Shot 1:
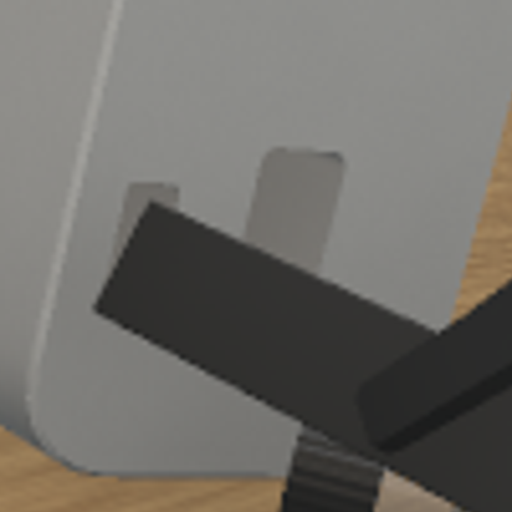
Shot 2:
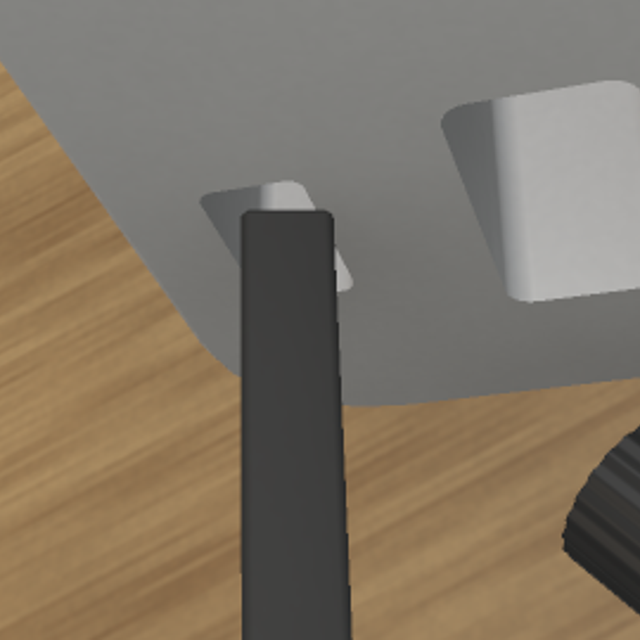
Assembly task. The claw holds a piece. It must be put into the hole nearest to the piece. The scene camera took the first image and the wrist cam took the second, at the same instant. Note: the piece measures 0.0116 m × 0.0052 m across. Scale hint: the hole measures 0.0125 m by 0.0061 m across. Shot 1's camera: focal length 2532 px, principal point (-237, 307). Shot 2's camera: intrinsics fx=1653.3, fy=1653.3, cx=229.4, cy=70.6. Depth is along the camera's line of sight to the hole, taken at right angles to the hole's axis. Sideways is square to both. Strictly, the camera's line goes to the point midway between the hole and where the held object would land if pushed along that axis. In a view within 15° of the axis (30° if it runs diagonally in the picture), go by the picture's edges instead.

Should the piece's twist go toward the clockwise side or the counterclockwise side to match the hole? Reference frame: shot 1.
counterclockwise

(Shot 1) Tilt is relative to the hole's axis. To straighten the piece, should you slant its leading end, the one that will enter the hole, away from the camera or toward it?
away

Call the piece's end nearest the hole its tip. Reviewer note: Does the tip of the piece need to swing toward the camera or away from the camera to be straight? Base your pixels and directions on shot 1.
The tip needs to swing 2° away from the camera.

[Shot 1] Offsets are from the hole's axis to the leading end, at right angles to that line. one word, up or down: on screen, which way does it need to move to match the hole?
up

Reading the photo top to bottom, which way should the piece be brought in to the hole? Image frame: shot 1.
Toward the top
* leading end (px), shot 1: (137, 263)
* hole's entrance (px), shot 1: (140, 248)
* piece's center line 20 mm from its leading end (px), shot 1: (280, 334)
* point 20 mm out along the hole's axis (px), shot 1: (278, 316)
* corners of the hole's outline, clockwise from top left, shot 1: (128, 180), (182, 185), (151, 313), (98, 310)
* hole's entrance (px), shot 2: (279, 243)
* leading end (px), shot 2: (284, 259)
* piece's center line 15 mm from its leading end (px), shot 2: (290, 500)
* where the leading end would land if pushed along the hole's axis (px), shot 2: (284, 256)
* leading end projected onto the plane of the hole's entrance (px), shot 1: (135, 262)
